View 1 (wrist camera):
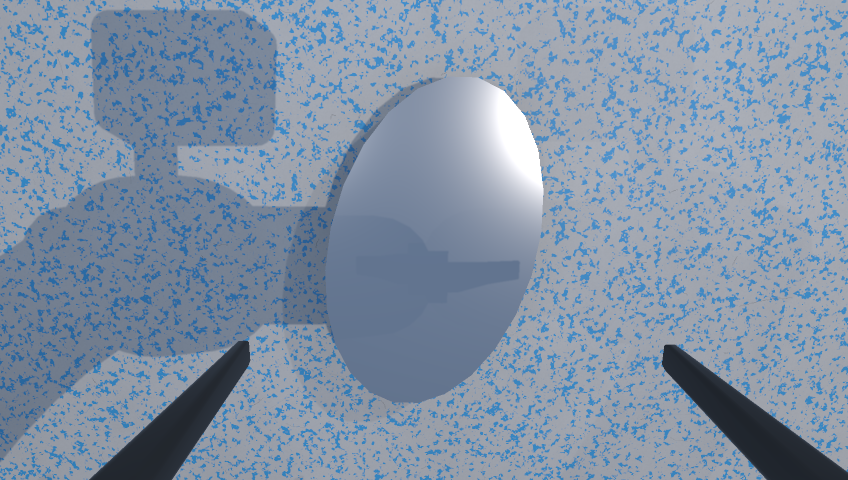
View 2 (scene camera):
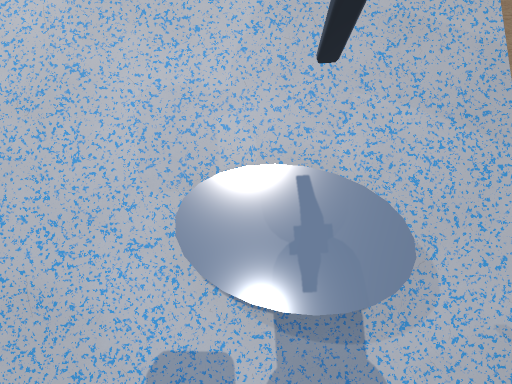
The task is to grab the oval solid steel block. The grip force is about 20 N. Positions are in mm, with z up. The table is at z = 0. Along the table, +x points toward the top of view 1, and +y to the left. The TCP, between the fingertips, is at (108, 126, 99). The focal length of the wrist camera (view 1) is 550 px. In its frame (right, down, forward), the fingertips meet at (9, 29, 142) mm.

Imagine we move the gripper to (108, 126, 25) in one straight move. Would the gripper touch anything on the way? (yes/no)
no

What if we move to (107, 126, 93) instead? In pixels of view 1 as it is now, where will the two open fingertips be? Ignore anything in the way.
(256, 344) and (653, 348)

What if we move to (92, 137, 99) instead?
(213, 408) and (616, 411)

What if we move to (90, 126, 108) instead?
(244, 434) and (670, 437)

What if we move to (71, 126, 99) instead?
(260, 476) and (648, 479)

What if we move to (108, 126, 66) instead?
(281, 305) and (618, 308)

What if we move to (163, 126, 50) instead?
(282, 126) and (616, 130)
